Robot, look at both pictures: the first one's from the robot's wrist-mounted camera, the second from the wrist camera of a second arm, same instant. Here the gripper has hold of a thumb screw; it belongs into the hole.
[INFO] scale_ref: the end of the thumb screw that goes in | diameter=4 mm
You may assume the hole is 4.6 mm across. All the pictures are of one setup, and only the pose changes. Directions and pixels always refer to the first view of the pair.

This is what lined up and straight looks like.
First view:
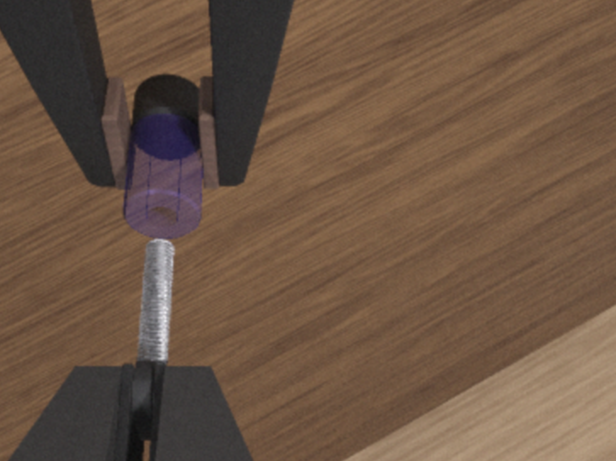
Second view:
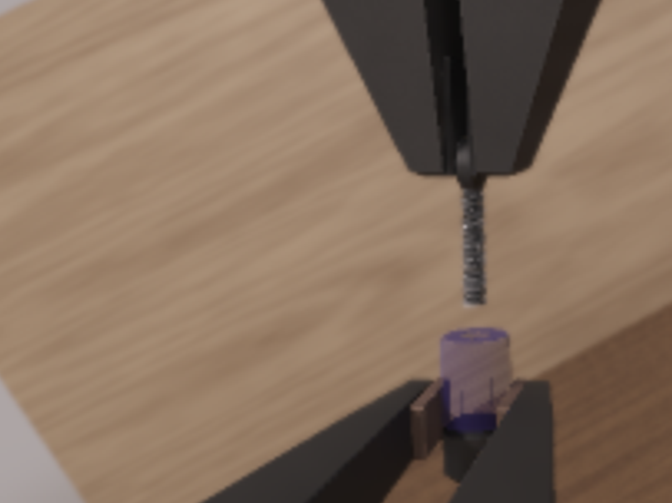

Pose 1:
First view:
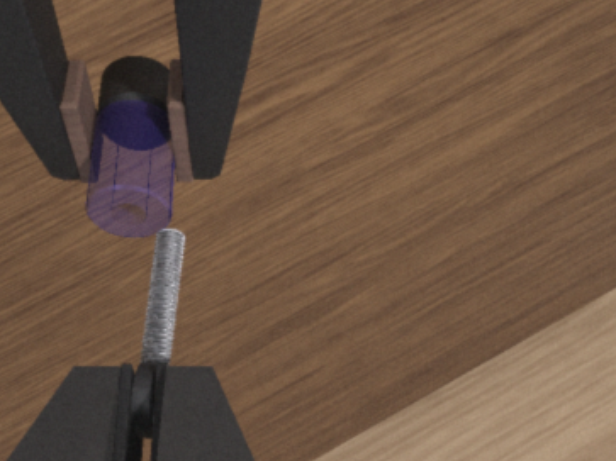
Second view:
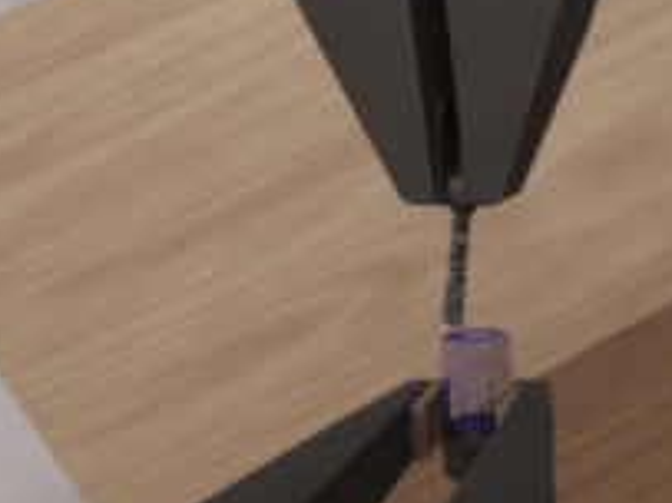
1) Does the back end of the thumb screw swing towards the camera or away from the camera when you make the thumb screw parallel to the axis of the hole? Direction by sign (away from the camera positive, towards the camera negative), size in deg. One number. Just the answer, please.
-7
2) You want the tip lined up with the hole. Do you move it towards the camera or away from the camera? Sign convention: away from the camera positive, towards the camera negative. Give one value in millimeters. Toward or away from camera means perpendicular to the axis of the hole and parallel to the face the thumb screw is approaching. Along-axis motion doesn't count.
-3.1
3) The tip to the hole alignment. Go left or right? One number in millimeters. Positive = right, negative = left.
-5.7
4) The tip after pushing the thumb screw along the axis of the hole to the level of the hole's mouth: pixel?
[171, 232]

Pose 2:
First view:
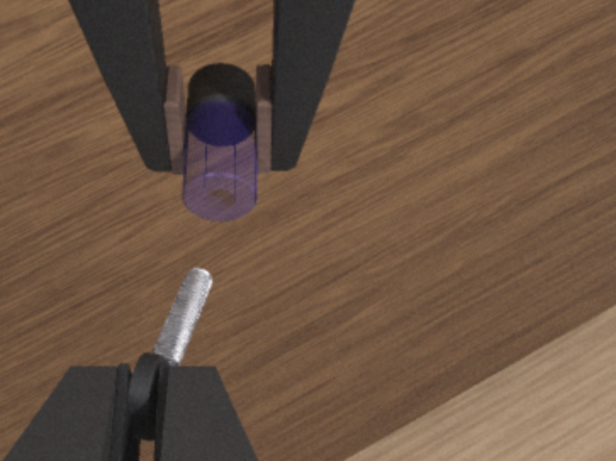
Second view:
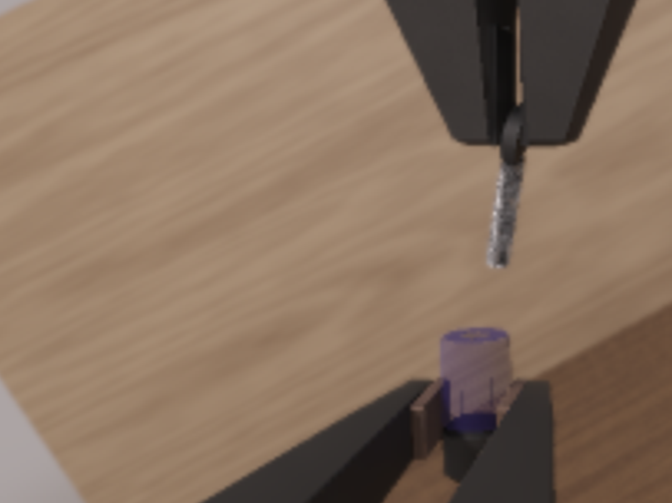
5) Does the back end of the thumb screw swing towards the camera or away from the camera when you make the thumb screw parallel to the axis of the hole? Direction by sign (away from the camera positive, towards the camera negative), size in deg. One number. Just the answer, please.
16
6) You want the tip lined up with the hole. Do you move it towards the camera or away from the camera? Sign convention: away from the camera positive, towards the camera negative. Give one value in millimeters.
-3.9
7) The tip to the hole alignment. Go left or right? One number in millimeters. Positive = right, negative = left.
2.7
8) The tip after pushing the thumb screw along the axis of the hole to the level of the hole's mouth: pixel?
[201, 215]

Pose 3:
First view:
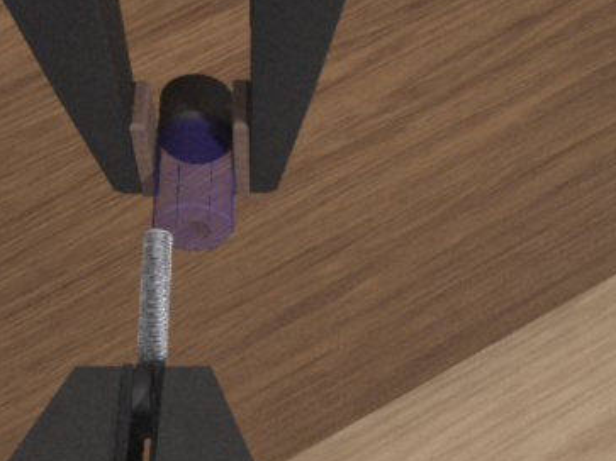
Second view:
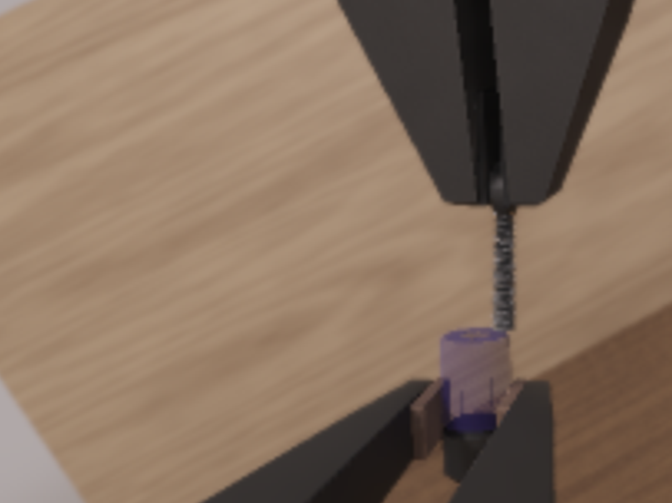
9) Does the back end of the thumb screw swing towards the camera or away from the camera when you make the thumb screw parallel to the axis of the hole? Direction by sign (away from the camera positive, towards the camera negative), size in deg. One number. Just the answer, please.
-5
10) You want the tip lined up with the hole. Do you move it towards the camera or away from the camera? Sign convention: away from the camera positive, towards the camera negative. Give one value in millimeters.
-0.6
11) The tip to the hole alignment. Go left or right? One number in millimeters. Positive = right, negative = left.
4.7
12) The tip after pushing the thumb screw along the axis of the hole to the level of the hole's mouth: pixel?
[158, 230]

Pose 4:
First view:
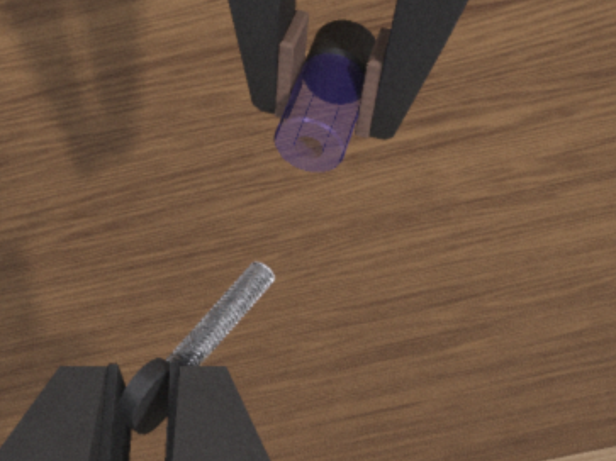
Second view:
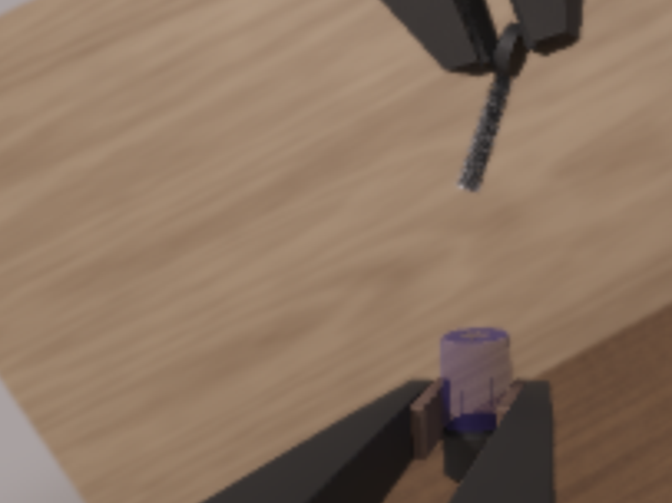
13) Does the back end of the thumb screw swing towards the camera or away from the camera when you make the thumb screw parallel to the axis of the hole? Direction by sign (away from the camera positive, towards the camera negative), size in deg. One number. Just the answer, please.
-4
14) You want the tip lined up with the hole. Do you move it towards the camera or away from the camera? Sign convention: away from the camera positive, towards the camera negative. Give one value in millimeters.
1.2
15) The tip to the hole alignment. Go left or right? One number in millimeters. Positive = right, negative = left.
-0.4
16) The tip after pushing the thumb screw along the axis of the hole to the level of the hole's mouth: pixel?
[312, 143]

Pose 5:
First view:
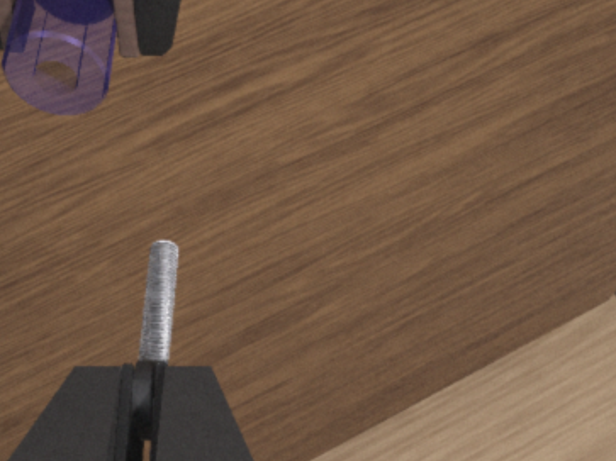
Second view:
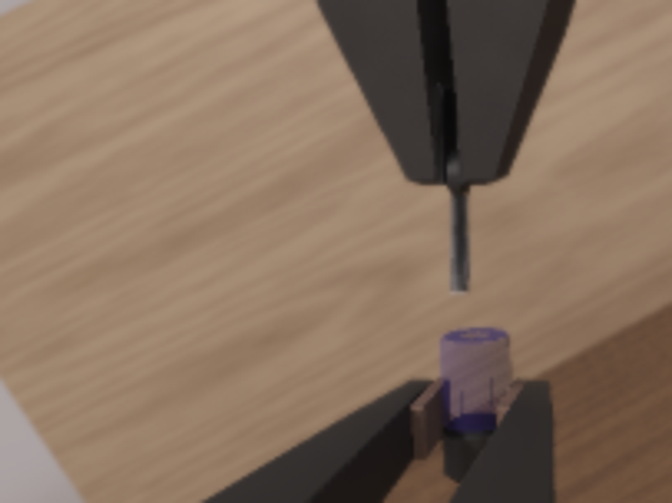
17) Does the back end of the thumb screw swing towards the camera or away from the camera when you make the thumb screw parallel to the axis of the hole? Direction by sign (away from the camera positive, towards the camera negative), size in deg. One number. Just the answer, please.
0
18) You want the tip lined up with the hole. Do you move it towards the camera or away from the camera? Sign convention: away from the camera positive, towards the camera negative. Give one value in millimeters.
-24.7
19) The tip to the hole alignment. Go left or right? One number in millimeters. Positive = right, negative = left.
-15.2
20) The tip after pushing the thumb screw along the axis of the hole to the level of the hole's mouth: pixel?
[165, 236]
